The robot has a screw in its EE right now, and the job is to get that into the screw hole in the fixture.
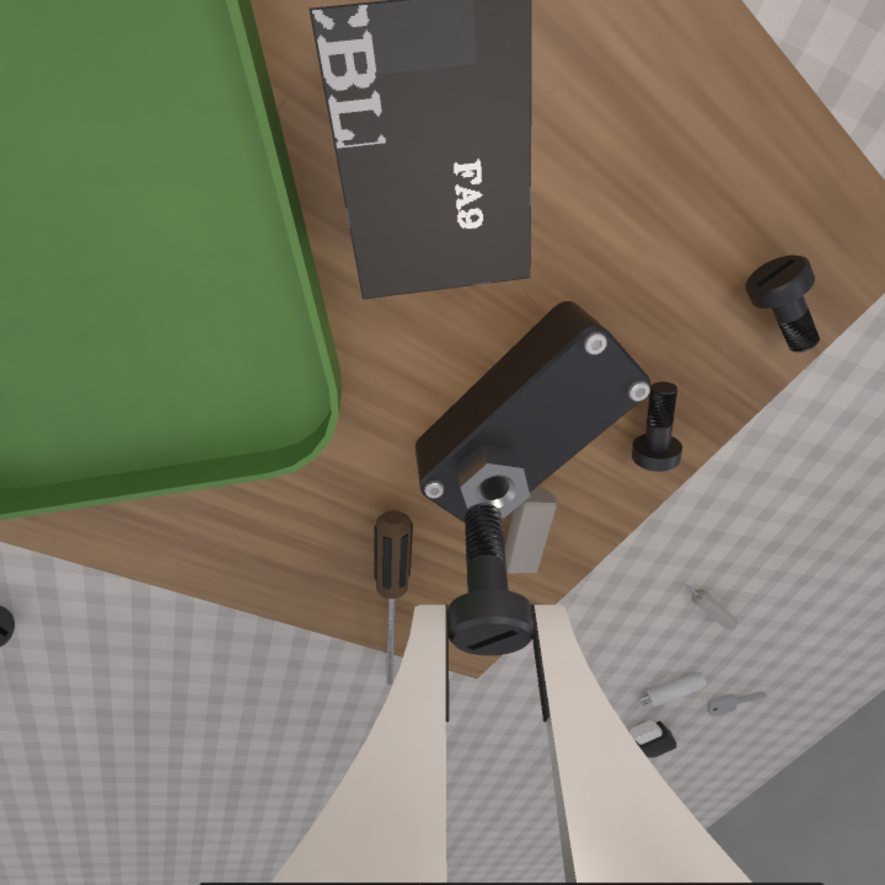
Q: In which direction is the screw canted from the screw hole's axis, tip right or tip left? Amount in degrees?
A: 10 deg right

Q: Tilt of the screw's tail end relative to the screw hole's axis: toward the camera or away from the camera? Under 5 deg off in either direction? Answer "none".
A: Away

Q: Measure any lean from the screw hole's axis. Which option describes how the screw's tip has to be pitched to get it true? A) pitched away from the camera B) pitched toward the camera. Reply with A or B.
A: A

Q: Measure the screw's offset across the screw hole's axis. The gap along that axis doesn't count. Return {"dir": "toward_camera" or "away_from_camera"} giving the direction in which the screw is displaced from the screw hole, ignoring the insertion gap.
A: {"dir": "toward_camera"}
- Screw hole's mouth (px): (495, 492)
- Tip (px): (482, 513)
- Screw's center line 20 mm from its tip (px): (487, 581)
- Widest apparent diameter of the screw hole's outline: 30 px
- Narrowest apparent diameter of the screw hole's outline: 23 px
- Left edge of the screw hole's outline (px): (481, 496)
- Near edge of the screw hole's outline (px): (492, 480)
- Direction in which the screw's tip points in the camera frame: [0.00, -0.71, 0.71]
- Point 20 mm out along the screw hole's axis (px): (509, 532)
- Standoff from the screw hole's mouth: 30.0 mm
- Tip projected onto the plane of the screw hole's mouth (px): (465, 452)
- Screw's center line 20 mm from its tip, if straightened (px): (498, 569)
